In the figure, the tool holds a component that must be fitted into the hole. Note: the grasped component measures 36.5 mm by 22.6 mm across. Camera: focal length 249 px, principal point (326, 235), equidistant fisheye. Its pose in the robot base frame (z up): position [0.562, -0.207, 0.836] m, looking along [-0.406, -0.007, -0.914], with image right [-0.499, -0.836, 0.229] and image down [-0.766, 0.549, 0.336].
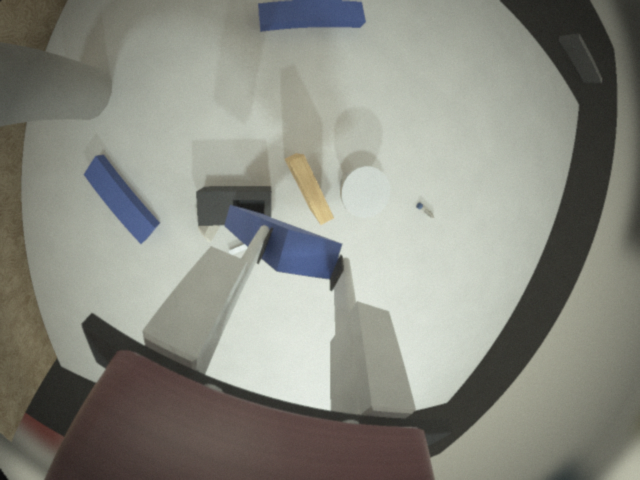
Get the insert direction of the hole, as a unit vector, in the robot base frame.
[0.00, 0.00, -1.00]
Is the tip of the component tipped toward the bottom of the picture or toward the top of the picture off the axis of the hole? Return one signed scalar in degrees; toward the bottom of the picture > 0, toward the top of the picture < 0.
6
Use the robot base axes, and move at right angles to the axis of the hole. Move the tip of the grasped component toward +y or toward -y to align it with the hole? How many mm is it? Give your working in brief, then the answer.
Move to the right ≈ 2.8 mm, along [-0.51, -0.86, 0.00]
Move toward the bottom of the picture ≈ -0.5 mm, along [-0.86, 0.51, 0.00]
y: 2.8 × -0.86 + -0.5 × 0.51 = -2.7 mm
Answer: -y, 2.7 mm
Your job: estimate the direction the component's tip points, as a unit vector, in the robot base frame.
[0.10, 0.35, -0.93]
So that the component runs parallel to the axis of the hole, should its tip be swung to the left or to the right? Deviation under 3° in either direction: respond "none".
Right
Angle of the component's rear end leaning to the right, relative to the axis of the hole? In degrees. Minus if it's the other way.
20
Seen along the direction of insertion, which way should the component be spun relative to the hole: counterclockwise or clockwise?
It should be spun counterclockwise.
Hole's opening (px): (248, 210)
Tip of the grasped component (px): (243, 219)
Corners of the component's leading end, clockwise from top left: (230, 204), (261, 213), (256, 234), (224, 226)
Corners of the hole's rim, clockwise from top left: (232, 200), (264, 200), (264, 219), (233, 219)
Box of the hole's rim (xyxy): [232, 200, 264, 219]
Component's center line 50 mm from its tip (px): (258, 228)
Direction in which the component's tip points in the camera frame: [-0.55, -0.20, 0.81]
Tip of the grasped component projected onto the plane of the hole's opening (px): (246, 210)
